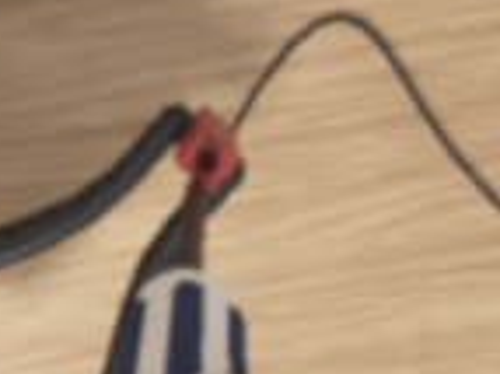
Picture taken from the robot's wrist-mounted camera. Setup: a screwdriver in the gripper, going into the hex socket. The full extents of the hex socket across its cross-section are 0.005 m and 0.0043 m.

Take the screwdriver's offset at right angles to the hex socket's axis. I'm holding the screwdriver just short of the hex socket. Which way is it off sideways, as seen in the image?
Left.
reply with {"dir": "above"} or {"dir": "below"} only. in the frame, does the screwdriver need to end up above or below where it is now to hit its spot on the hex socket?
{"dir": "above"}
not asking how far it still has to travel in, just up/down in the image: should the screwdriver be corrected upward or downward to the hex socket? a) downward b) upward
b
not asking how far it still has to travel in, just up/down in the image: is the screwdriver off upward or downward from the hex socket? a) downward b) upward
a
